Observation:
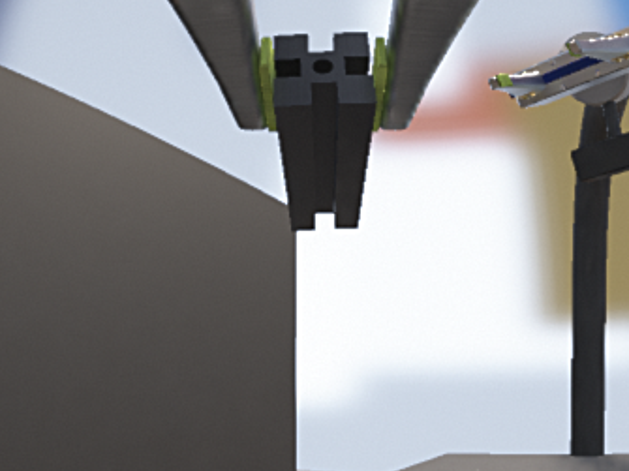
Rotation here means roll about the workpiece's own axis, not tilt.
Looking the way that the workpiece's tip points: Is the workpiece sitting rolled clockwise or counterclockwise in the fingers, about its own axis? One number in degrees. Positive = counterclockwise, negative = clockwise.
3

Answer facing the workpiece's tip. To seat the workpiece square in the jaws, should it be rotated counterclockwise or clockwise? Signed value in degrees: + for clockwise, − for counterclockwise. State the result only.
-3

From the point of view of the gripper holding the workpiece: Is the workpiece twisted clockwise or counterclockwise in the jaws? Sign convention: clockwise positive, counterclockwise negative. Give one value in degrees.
-3
